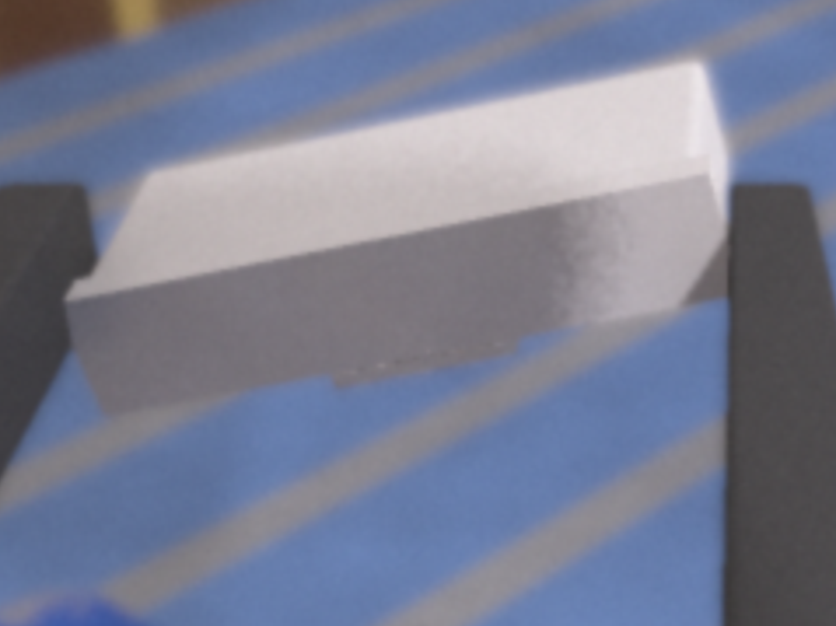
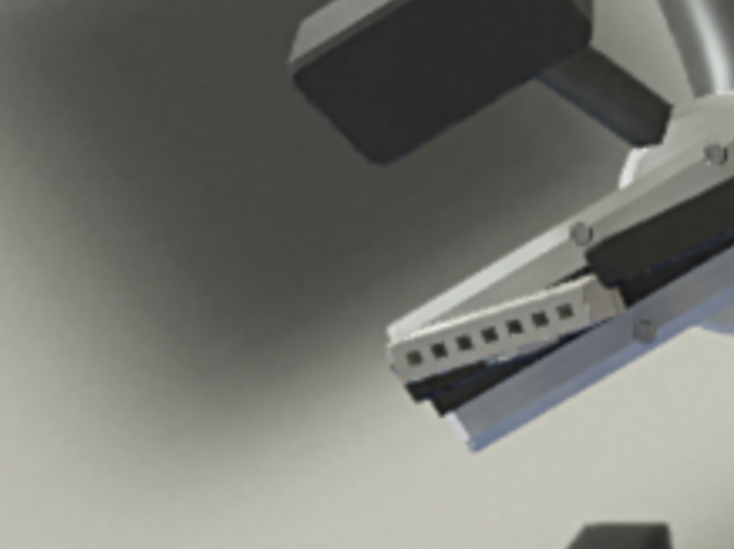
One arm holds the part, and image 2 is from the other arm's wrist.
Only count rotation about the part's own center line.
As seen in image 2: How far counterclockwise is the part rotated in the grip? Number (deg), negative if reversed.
-13
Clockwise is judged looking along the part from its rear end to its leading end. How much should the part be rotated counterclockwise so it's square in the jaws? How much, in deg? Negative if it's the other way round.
-13
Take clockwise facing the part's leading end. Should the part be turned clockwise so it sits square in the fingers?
No
